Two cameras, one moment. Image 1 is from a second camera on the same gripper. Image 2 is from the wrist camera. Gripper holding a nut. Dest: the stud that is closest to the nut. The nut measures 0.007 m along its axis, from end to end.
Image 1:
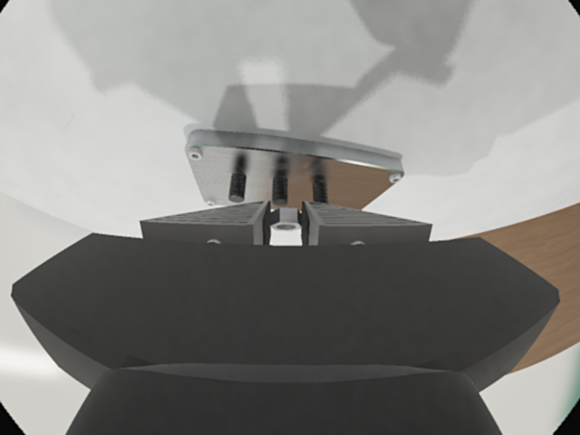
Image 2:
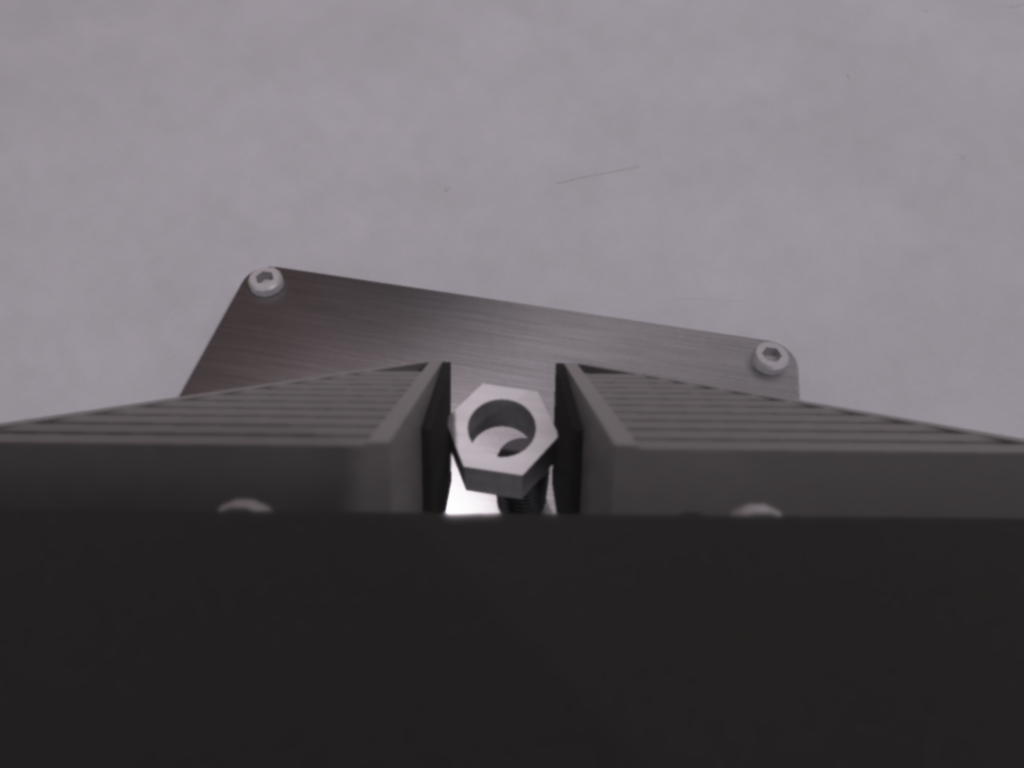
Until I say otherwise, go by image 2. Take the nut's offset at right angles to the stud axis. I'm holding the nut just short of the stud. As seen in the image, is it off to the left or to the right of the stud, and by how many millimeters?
To the left, 3.1 mm
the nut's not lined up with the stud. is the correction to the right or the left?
to the right
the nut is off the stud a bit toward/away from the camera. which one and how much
toward, 2.5 mm
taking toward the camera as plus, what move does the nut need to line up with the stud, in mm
-2.5 mm
